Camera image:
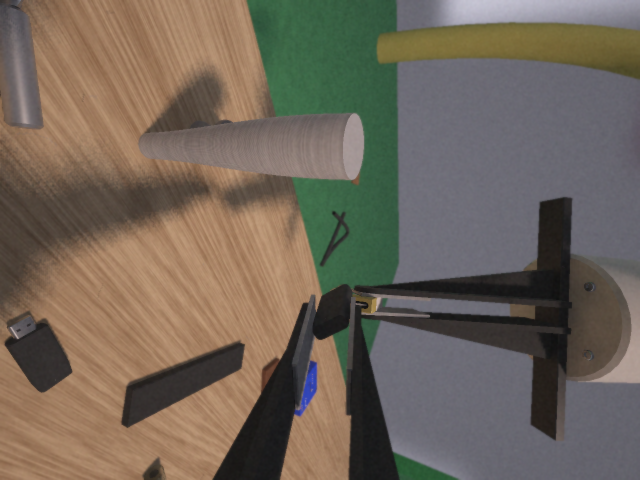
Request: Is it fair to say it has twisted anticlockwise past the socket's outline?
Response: Yes
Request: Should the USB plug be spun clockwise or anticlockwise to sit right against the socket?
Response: clockwise
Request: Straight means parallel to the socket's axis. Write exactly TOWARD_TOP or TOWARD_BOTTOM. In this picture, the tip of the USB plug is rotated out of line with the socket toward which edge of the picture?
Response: TOWARD_TOP
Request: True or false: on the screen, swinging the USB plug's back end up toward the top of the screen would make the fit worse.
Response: False
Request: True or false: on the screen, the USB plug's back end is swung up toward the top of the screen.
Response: False
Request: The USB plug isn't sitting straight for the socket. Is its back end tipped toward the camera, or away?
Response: Toward
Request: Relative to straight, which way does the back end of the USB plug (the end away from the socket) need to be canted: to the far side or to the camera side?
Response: Far side
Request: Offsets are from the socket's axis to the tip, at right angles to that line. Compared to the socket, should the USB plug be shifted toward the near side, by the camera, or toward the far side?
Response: Toward the near side, 7.8 mm.
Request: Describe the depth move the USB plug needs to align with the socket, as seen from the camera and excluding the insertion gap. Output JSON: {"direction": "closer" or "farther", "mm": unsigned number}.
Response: {"direction": "closer", "mm": 7.8}
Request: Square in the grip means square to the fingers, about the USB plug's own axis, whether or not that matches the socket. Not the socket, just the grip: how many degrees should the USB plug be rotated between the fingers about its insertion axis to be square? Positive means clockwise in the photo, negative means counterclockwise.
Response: 32°
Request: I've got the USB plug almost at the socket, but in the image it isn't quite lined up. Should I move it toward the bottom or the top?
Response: bottom
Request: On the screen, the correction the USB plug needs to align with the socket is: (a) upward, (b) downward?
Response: (b) downward
